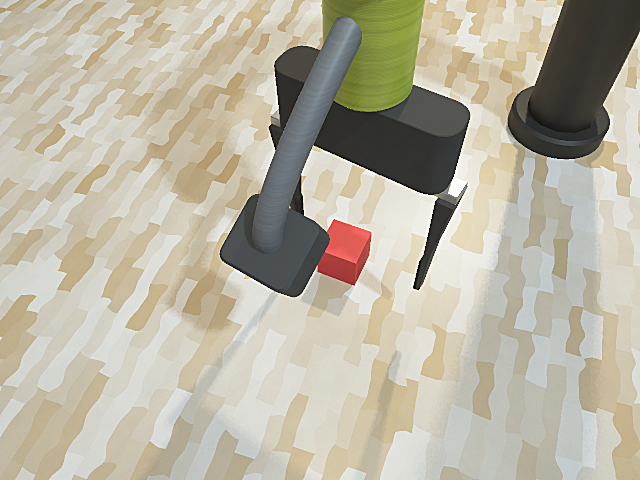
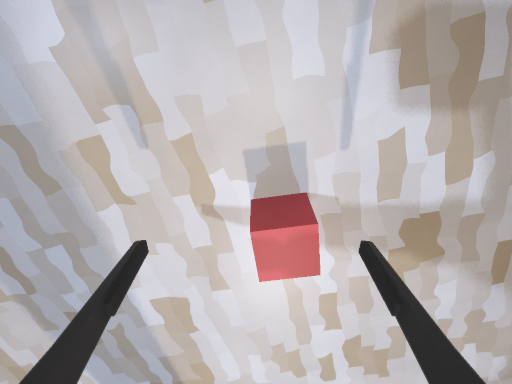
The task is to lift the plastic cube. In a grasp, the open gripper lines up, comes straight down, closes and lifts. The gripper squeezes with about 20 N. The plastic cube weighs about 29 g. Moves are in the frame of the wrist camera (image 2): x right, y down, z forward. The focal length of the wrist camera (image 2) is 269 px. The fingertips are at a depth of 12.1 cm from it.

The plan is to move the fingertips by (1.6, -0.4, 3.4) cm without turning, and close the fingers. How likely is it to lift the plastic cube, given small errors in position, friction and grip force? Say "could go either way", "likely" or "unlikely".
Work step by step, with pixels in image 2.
Open fingertips: (198, 227) and (363, 227)
Their height above the table: 0.7 cm
Way in: clear.
The fingers overlap it by 2.5 cm from their tips.
Width at the pads: 3.2 cm
Once gripped, the pads press on it about 10° from head-on.
Weight: about 29 g
Center of mass: (283, 235), 0.1 cm horizontally from the middle of where it's gripped
The pads can hold that.
Answer: likely
